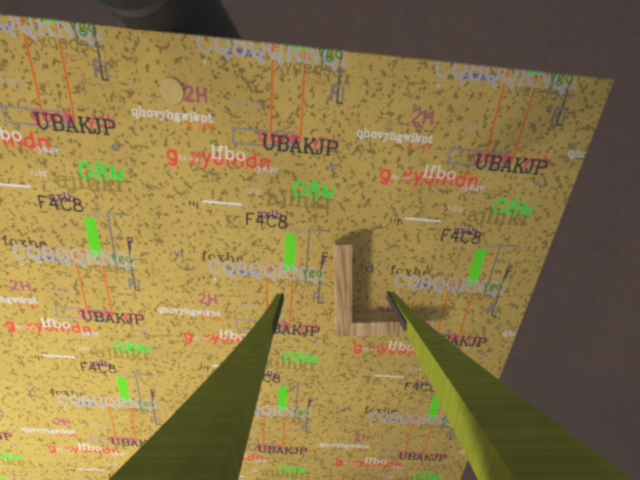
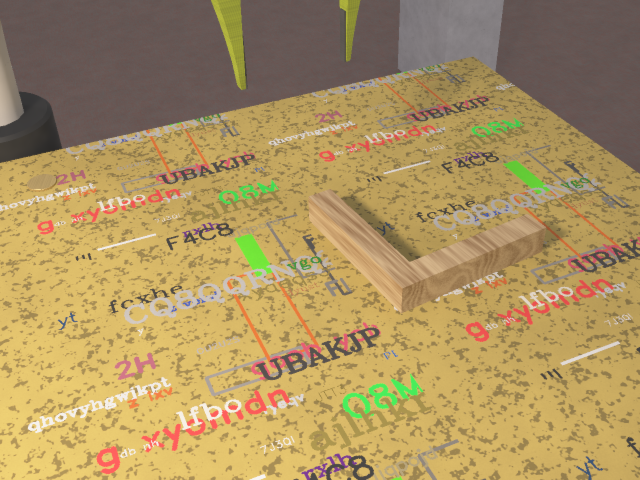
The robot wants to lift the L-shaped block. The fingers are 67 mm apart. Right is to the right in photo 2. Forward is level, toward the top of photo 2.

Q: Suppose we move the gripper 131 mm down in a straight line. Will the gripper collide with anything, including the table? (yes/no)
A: yes
